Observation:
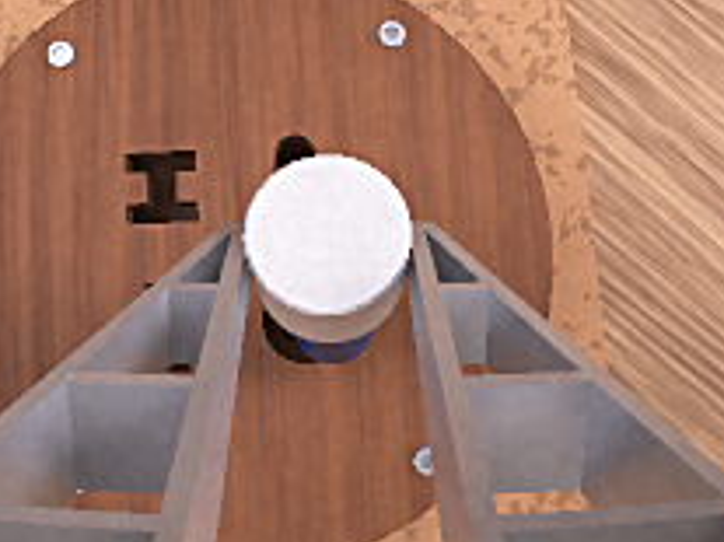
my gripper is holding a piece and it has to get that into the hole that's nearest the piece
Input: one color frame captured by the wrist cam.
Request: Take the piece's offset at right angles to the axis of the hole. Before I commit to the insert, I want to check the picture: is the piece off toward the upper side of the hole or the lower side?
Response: It's off toward the lower side in the picture.

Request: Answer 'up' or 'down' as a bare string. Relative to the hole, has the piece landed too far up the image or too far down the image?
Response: down

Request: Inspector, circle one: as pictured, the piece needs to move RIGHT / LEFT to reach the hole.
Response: Left

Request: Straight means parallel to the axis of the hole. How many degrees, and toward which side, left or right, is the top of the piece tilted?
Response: 2 degrees, left

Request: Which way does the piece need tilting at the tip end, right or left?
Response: Left

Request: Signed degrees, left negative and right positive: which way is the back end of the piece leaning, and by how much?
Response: -2°

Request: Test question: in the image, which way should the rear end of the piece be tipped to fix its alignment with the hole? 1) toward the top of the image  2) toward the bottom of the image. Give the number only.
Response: 2
